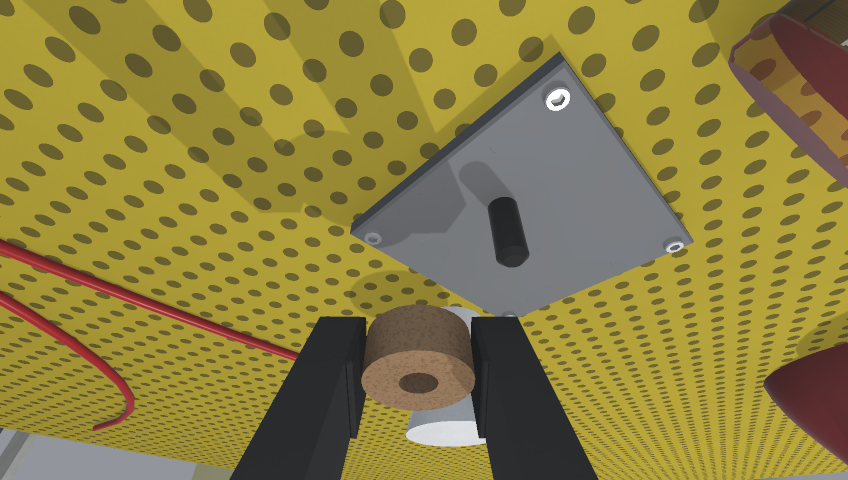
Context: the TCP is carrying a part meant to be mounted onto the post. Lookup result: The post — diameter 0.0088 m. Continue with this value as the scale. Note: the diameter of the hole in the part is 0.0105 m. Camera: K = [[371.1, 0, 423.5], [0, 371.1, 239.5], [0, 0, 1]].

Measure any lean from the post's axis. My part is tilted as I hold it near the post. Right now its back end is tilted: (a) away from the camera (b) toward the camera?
b
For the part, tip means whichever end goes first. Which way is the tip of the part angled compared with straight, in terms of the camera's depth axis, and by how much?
Away from the camera, 10°
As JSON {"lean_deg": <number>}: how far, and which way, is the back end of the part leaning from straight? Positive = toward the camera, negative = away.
{"lean_deg": 10}
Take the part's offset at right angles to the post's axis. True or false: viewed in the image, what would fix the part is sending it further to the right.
True
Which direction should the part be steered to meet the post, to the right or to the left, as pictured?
It should be steered to the right.
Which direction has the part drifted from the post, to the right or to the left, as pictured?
It has drifted to the left.
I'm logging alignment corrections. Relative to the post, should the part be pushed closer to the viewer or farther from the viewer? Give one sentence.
It should be pushed closer to the viewer.
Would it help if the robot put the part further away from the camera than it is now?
No
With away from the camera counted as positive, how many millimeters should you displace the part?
-20.6 mm
